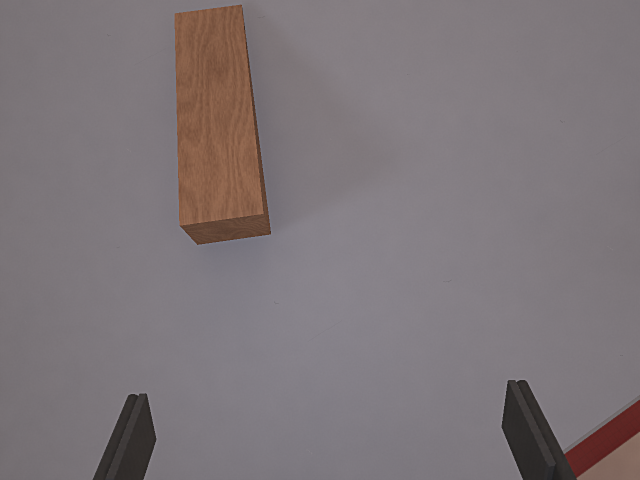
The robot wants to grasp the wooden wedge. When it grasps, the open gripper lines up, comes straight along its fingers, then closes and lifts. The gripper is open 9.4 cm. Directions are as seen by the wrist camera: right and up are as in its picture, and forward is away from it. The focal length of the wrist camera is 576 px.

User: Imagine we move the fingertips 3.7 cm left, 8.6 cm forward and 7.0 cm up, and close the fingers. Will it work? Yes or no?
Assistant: Yes

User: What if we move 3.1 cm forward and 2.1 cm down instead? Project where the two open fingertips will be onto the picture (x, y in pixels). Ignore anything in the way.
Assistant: [180, 453] and [473, 442]

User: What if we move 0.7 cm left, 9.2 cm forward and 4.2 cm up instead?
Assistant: [198, 251] and [418, 243]

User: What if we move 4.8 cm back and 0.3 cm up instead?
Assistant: [77, 479] and [586, 461]

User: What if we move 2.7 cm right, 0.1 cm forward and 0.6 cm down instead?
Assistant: [253, 435] and [602, 423]
